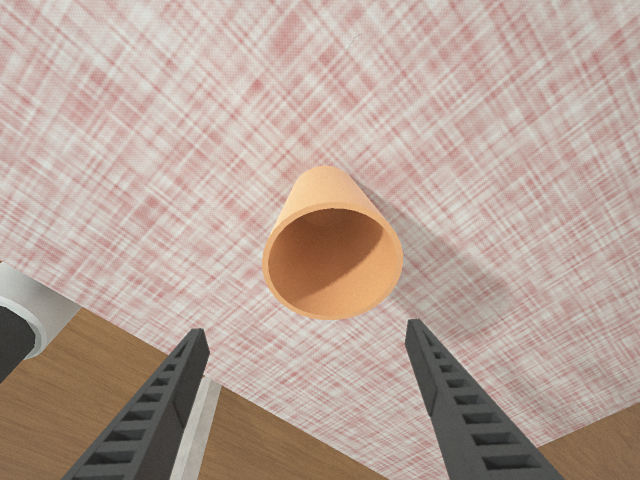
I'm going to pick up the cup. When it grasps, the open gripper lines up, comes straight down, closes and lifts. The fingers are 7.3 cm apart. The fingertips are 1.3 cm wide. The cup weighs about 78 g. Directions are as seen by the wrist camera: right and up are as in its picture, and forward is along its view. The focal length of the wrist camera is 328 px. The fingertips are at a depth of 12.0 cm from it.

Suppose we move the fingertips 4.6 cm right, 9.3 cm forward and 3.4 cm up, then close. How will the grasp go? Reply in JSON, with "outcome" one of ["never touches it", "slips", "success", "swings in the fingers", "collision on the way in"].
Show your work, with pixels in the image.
Open fingertips: [327, 243] and [439, 239]
Their height above the table: 7.9 cm
Way in: clear.
The fingers overlap it by 2.7 cm from their tips.
Width at the pads: 0.5 cm
Once gripped, the pads press on it head-on.
Weight: about 78 g
Center of mass: [327, 224], 3.7 cm horizontally from the middle of where it's gripped
The pads can hold that.
Answer: {"outcome": "success"}

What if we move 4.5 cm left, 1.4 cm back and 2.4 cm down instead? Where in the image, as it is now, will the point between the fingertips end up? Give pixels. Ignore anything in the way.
[167, 423]

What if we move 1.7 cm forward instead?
[308, 324]
